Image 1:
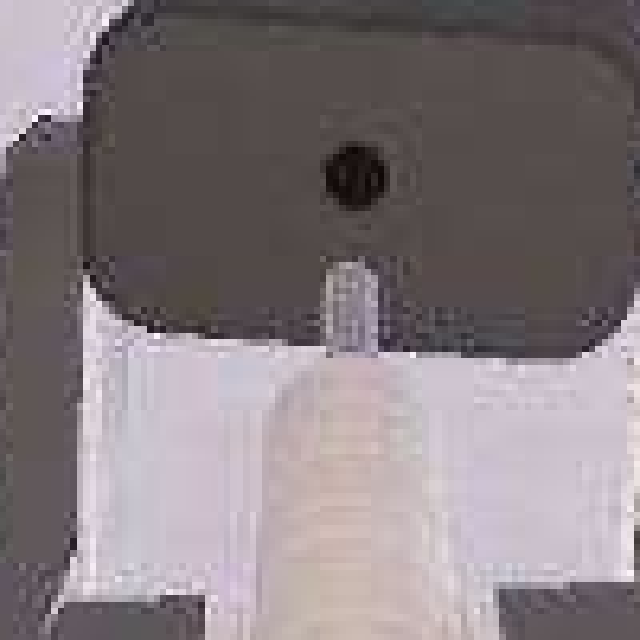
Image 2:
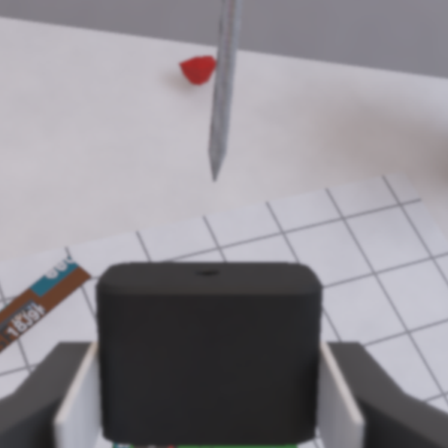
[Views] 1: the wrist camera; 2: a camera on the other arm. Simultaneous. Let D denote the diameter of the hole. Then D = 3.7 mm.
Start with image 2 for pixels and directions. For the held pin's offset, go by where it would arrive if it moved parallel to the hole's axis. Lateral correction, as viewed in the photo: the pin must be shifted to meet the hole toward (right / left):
Left
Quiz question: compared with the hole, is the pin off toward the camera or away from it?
Toward it
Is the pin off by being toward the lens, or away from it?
Toward the lens, 2.3 mm.
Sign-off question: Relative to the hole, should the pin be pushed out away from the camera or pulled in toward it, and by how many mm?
Out away from the camera, 2.3 mm
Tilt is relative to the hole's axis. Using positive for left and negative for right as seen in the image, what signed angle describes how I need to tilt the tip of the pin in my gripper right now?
-6°
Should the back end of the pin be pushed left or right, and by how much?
Left, 6°
